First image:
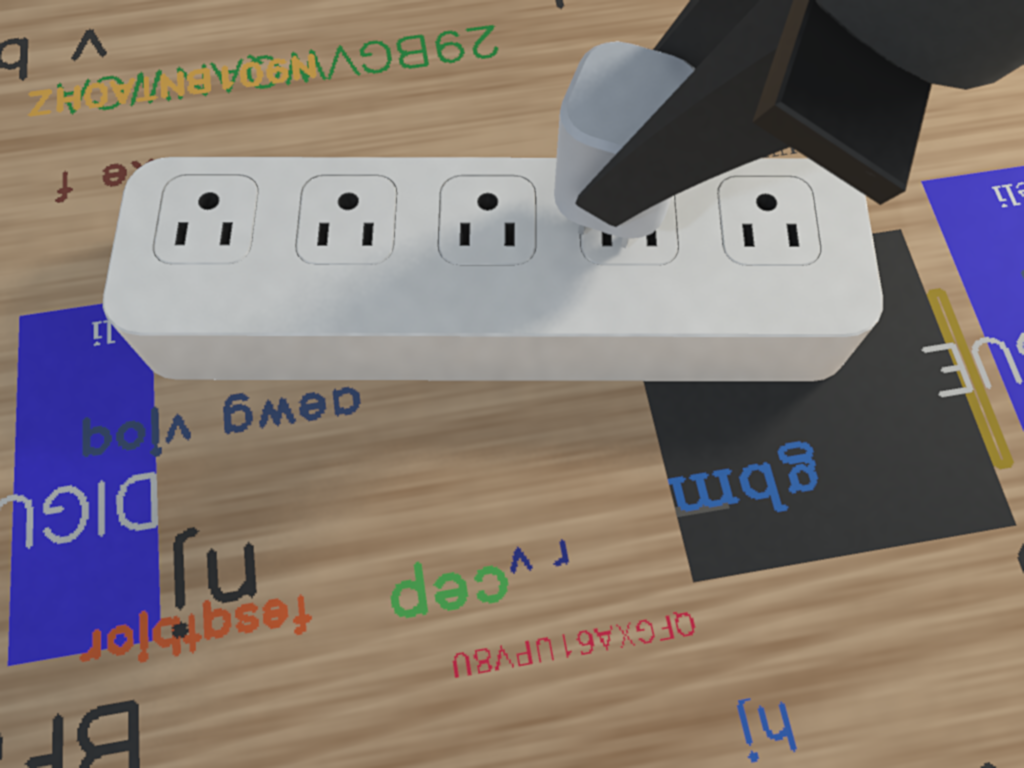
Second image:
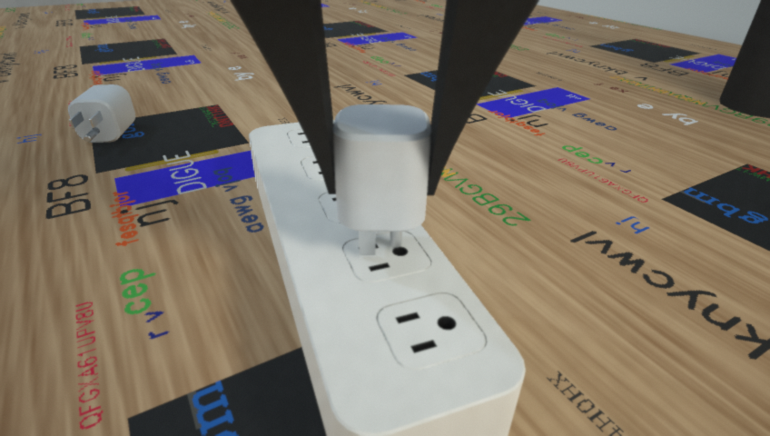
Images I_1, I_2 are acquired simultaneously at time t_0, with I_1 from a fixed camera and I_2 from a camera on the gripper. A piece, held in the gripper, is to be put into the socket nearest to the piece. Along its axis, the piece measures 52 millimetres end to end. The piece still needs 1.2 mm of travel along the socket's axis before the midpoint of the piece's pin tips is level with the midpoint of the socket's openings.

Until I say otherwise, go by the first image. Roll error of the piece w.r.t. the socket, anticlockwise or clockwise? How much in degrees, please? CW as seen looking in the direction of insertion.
clockwise, 20 deg
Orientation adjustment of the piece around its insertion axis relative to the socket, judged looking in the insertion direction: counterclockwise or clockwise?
counterclockwise
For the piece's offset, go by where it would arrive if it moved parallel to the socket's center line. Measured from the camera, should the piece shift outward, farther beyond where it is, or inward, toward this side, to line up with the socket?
Outward
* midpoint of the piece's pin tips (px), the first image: (610,218)
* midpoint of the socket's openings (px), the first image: (628,219)
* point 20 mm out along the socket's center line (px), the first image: (636,178)
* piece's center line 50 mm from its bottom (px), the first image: (631,101)
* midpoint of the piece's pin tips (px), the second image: (380,244)
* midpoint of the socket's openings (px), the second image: (386,254)
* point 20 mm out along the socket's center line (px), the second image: (387,210)
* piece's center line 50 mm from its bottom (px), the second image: (382,124)
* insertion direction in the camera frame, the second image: [-0.01, 0.84, 0.55]
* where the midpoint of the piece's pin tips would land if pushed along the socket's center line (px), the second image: (380,247)
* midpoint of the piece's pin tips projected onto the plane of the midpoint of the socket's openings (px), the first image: (610,220)
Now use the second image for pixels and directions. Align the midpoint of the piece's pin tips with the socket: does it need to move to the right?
yes
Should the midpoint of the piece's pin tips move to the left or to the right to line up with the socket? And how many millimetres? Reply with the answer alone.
right, 2 mm
